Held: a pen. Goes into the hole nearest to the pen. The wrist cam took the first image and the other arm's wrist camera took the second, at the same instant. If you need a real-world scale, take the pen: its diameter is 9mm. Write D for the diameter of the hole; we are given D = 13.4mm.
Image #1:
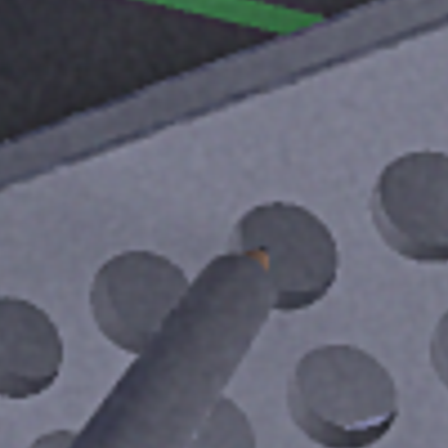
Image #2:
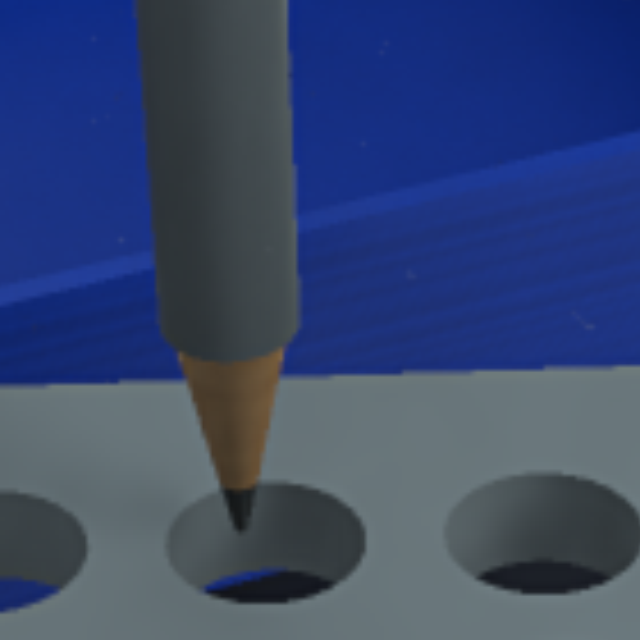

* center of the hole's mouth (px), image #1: [281, 256]
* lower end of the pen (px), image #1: [264, 250]
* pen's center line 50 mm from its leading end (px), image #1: [159, 404]
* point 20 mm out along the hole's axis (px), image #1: [246, 310]
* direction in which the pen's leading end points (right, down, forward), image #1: [0.30, -0.22, 0.93]
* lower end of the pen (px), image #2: [241, 527]
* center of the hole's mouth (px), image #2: [266, 542]
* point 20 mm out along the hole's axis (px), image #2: [253, 277]
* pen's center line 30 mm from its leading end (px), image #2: [217, 118]
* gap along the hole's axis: 0 mm
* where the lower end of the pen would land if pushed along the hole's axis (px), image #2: [241, 529]
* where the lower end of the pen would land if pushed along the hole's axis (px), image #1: [264, 249]
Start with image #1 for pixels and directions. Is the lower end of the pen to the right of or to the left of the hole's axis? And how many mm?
left, 2 mm
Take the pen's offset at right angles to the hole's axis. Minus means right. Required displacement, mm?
-2 mm
